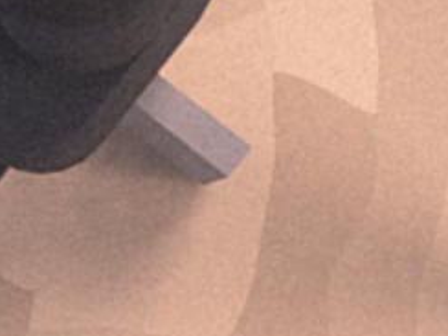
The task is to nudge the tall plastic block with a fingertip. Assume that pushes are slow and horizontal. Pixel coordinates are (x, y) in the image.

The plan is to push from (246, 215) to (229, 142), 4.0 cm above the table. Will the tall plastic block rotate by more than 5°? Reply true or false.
true
